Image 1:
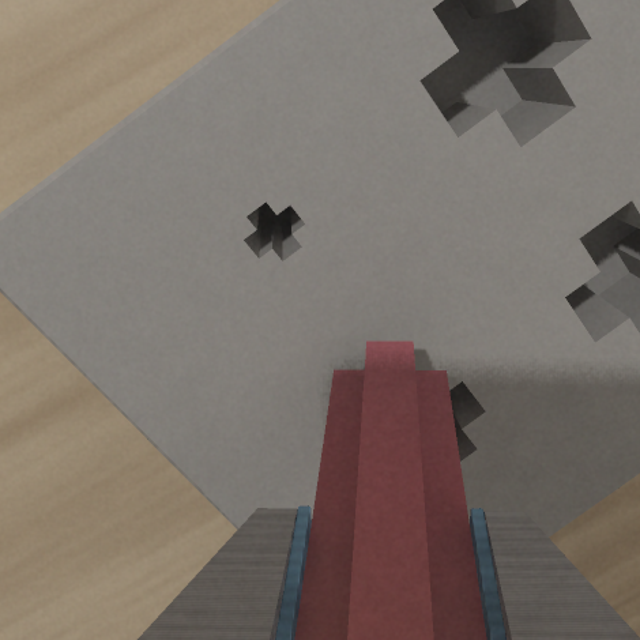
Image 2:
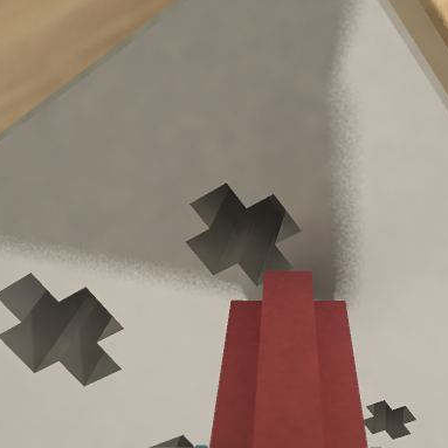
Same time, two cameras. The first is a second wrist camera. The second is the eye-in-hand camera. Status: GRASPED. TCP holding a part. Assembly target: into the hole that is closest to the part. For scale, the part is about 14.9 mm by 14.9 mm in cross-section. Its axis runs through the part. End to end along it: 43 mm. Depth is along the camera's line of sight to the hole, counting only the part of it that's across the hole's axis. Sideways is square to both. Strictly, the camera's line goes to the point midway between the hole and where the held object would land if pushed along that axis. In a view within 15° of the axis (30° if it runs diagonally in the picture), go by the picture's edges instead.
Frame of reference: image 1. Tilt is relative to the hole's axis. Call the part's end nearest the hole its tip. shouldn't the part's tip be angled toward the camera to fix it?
no
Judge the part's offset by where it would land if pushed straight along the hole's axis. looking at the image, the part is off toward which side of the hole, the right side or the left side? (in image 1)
the left side
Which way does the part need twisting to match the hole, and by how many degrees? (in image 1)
Counterclockwise, 35°
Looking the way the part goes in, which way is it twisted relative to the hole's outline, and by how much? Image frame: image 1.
Clockwise, 35°
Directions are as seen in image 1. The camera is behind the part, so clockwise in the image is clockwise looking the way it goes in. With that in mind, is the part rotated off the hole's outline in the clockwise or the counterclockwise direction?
It's rotated off in the clockwise direction.
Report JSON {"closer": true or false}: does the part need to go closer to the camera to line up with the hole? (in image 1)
{"closer": false}
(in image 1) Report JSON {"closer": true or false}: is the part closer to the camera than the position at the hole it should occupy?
{"closer": true}
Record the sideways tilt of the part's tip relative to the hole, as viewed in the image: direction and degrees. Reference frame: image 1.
Right, 11°
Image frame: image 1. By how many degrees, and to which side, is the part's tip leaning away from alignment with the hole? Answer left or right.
11 degrees, right
